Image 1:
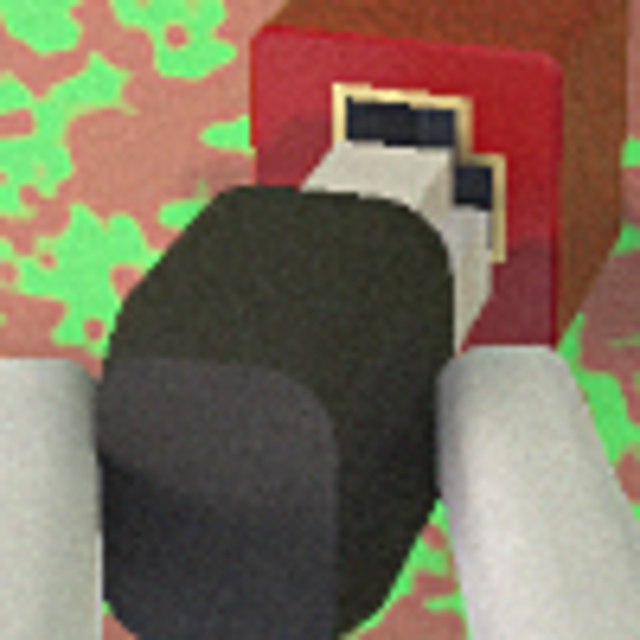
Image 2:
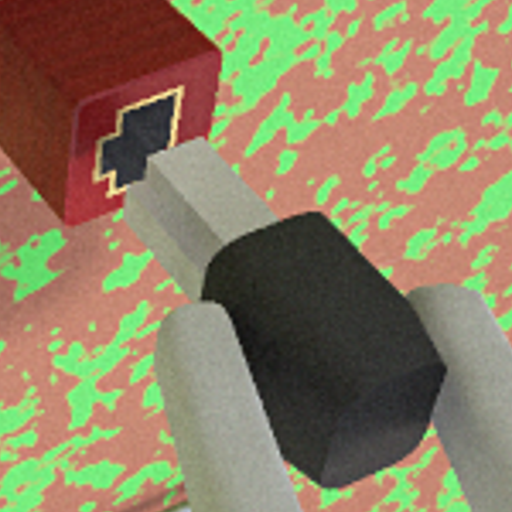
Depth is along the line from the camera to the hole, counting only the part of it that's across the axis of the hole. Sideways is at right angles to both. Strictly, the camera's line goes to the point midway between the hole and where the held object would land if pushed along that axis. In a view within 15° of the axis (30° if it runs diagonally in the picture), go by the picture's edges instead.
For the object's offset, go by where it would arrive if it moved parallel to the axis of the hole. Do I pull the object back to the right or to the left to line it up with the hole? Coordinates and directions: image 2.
right
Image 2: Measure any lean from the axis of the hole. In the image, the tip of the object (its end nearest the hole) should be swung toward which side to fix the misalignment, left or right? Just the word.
left
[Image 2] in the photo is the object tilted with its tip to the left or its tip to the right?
right
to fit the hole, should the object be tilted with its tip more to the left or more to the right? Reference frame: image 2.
left
